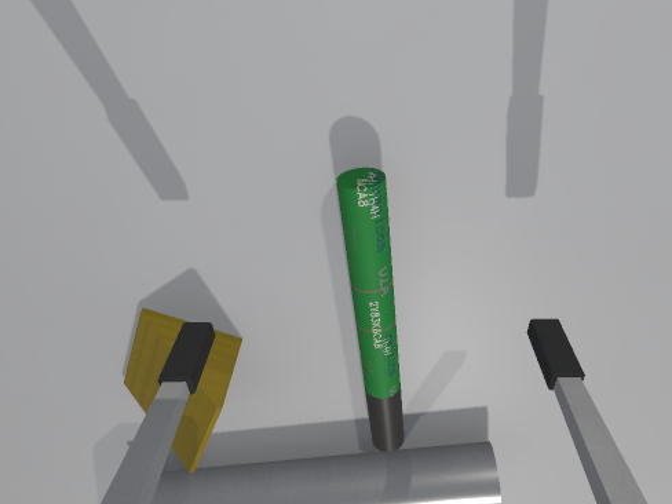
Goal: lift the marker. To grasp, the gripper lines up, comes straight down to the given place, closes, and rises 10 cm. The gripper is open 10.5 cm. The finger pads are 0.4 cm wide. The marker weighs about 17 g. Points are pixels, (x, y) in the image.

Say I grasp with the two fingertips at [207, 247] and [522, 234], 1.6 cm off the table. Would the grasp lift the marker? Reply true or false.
false
